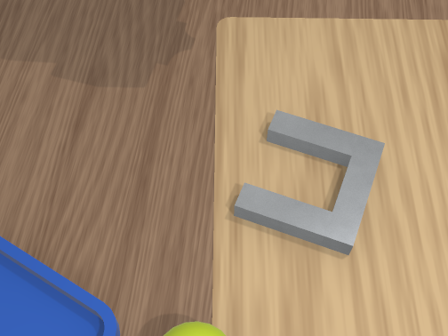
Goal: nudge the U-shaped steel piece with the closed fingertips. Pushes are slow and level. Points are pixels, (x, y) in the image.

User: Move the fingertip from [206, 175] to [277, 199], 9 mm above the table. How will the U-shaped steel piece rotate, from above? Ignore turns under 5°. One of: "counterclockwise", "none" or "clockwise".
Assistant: counterclockwise
